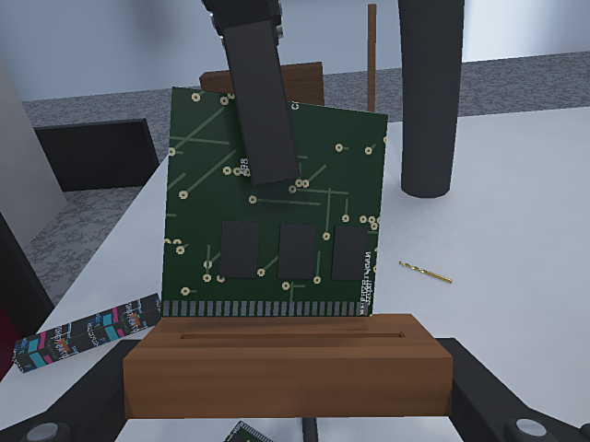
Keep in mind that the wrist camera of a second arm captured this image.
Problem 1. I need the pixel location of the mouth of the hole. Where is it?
(291, 334)

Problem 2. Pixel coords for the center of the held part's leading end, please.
(272, 316)

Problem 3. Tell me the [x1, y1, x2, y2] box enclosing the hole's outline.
[178, 331, 403, 337]

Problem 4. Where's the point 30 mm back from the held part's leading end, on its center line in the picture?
(280, 196)

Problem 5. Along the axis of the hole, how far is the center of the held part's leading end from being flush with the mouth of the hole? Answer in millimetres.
4.7 mm

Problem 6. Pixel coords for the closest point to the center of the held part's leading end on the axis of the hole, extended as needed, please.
(291, 316)

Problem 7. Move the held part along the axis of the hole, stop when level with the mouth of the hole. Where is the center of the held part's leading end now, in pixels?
(272, 334)

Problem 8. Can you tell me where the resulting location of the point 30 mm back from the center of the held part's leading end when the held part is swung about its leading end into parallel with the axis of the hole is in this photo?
(271, 196)

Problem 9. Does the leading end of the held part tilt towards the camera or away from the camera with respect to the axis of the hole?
Towards

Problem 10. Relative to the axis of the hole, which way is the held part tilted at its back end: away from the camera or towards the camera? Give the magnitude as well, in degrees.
Away, 1.9°

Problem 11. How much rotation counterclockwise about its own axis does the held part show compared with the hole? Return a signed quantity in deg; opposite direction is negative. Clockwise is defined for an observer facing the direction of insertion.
12.7

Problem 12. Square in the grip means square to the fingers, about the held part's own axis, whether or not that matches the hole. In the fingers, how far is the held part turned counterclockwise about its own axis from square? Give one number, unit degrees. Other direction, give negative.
12.7

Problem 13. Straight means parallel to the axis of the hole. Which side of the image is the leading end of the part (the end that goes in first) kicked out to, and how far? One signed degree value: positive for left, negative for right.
3.9°

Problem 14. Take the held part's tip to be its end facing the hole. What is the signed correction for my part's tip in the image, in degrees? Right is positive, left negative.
3.9°
